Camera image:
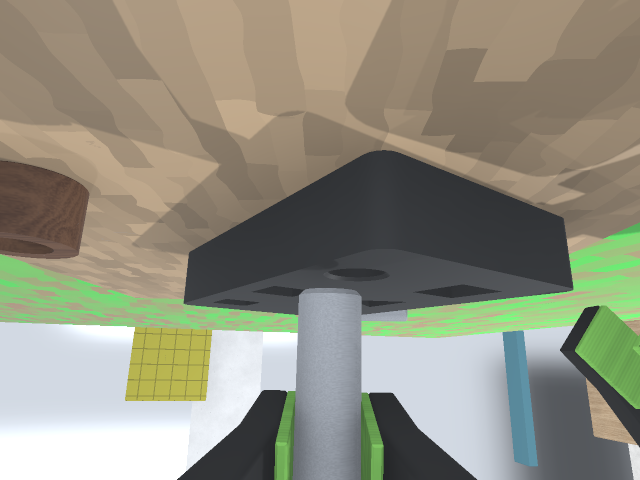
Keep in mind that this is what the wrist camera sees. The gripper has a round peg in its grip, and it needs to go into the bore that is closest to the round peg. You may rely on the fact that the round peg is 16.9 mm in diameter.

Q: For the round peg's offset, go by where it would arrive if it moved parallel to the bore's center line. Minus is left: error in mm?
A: -7.4 mm
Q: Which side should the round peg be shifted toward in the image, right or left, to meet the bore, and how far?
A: Right, 7.4 mm
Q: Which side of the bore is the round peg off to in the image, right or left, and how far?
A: Left, 7.4 mm
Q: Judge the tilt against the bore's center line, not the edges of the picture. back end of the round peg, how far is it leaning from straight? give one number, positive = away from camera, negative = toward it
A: +3.0°
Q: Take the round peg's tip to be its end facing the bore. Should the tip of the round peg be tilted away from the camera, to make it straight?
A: Yes
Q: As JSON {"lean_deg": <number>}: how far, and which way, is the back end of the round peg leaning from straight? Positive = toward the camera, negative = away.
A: {"lean_deg": -3.0}
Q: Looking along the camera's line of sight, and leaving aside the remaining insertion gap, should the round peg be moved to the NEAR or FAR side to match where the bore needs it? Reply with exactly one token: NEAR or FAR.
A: FAR
